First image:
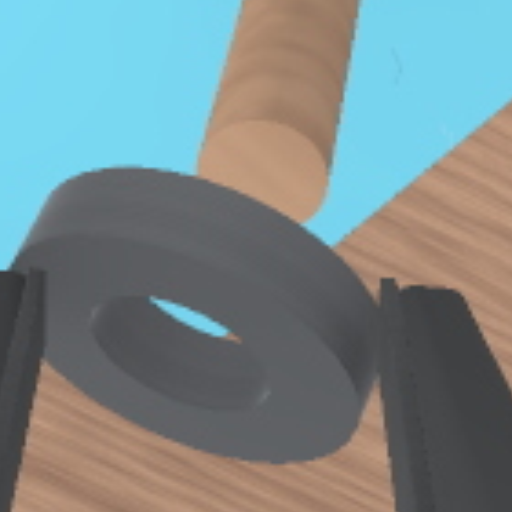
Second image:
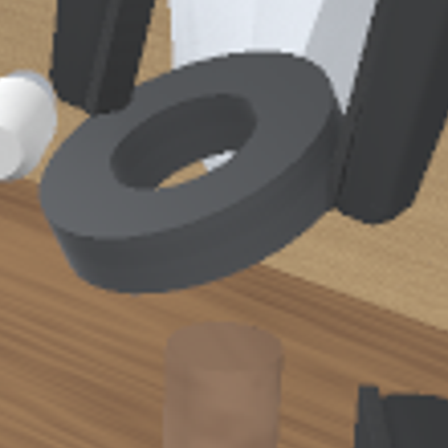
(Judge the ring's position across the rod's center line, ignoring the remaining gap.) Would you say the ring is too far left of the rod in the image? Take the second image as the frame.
Yes
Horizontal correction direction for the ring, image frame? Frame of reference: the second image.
right
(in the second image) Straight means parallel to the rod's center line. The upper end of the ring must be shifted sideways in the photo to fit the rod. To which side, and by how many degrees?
Right, 23°
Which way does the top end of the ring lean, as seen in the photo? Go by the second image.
Left
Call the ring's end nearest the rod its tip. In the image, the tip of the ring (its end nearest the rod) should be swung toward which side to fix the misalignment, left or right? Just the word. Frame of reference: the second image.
left
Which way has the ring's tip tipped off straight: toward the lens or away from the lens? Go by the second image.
Away from the lens, by 11°.
